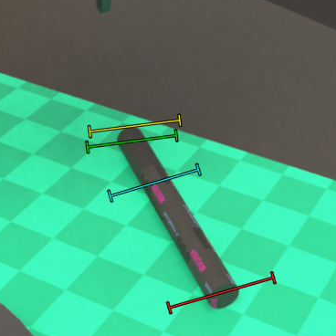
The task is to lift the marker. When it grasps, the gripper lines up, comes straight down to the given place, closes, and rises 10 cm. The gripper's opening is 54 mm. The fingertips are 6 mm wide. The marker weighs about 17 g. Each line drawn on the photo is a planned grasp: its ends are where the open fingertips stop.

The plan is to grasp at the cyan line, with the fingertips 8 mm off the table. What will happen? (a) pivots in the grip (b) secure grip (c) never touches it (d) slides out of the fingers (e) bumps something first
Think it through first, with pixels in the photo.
Open fingertips: (110, 196) and (198, 169)
Way in: clear.
The fingers overlap it by 8 mm from their tips.
Width at the pads: 16 mm
Once gripped, the pads press on it about 5° from head-on.
Weight: about 17 g
Center of mass: (171, 207), 24 mm horizontally from the middle of where it's gripped
The pads can hold that.
Answer: b
